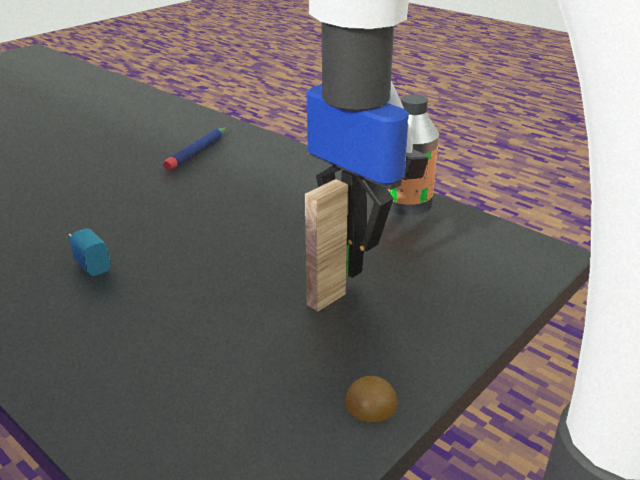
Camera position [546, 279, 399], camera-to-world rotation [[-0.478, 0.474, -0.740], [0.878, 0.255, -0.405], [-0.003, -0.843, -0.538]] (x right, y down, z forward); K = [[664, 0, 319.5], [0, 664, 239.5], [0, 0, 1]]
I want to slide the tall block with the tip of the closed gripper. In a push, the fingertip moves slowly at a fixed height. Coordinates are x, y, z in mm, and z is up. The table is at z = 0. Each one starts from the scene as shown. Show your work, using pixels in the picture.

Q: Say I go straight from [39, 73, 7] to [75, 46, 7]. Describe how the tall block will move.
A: Center of mass: [326, 247]
Path: [382, 277] to [342, 289]
The line of the push goes through the center of mass.
That leaves almost no lever to turn it.
Answer: It slides along with almost no turn.

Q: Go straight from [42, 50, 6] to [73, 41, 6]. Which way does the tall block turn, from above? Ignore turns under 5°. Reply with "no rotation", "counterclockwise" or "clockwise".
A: Center of mass: [326, 247]
Path: [360, 273] to [338, 287]
The line of the push goes through the center of mass.
That leaves almost no lever to turn it.
Answer: no rotation
